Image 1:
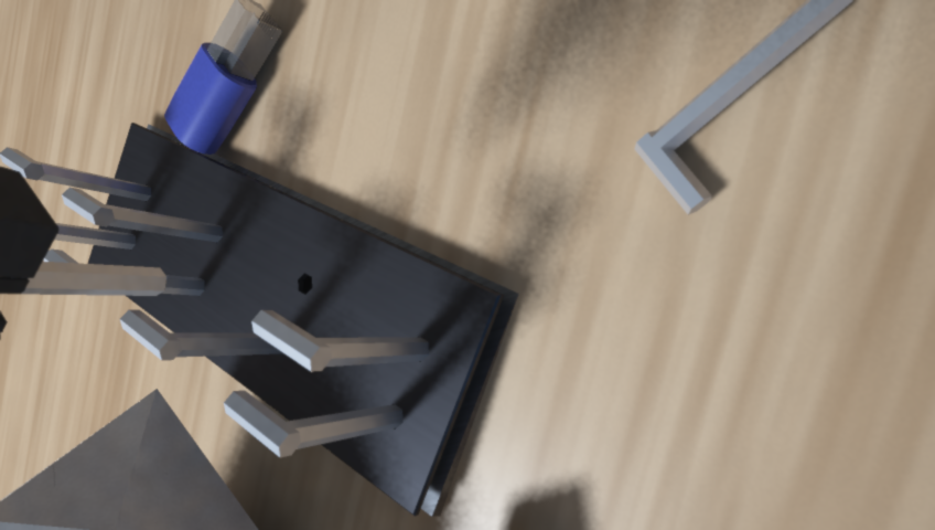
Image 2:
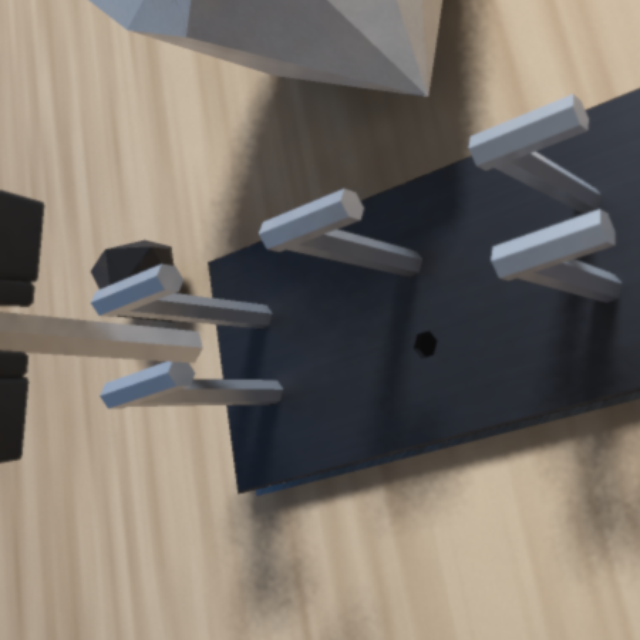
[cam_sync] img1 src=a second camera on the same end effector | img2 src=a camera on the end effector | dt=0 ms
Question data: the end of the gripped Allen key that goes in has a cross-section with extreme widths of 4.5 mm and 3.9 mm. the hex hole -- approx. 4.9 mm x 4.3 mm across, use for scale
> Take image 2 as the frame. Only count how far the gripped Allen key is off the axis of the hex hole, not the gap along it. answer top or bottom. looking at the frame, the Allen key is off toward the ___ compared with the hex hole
bottom
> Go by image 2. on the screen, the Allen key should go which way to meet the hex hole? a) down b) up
b
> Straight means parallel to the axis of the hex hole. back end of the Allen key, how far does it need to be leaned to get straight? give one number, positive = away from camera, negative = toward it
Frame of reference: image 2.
-3°
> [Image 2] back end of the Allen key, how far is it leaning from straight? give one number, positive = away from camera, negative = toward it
+3°
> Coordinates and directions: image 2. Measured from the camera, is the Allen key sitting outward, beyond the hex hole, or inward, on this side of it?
Outward
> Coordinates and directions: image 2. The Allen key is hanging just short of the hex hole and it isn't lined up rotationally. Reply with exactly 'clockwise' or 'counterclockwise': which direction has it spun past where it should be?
clockwise
